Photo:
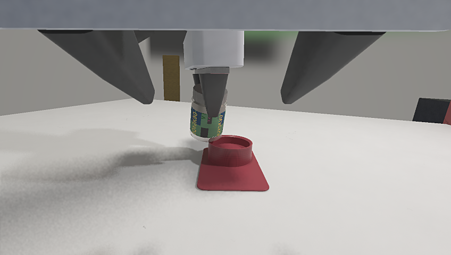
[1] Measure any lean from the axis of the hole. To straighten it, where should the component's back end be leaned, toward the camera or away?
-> It should be leaned away from the camera.
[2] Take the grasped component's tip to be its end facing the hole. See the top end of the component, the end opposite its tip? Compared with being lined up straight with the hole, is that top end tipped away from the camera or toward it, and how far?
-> Toward the camera, 16 degrees.
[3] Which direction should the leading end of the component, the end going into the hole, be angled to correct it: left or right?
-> right
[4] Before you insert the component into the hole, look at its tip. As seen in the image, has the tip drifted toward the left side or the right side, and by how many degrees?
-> The left side, 5 degrees
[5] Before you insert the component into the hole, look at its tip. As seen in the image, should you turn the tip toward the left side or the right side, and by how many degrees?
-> The right side, 5 degrees
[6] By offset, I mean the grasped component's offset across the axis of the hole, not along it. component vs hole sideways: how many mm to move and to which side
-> 33.1 mm, right
